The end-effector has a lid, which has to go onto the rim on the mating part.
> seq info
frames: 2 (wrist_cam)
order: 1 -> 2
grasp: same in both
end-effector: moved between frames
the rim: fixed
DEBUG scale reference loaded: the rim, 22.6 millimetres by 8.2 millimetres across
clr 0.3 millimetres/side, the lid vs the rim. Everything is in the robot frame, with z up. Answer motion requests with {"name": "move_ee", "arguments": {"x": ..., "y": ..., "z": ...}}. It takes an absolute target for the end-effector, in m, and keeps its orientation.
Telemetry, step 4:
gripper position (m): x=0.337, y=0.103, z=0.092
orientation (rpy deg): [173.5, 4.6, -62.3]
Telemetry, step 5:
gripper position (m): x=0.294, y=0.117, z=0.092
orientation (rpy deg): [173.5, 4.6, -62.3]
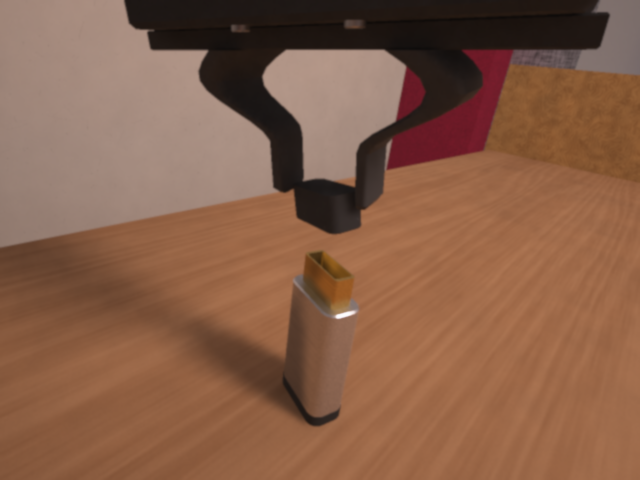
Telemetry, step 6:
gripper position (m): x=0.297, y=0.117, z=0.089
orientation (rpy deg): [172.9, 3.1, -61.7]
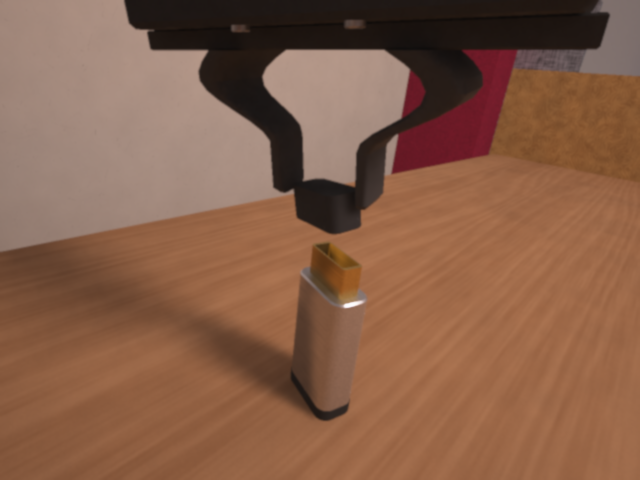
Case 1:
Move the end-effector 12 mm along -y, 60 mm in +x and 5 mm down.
{"name": "move_ee", "arguments": {"x": 0.357, "y": 0.105, "z": 0.084}}

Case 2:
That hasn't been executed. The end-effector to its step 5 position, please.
{"name": "move_ee", "arguments": {"x": 0.294, "y": 0.117, "z": 0.092}}

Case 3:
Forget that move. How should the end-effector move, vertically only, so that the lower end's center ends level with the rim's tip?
{"name": "move_ee", "arguments": {"x": 0.297, "y": 0.117, "z": 0.076}}
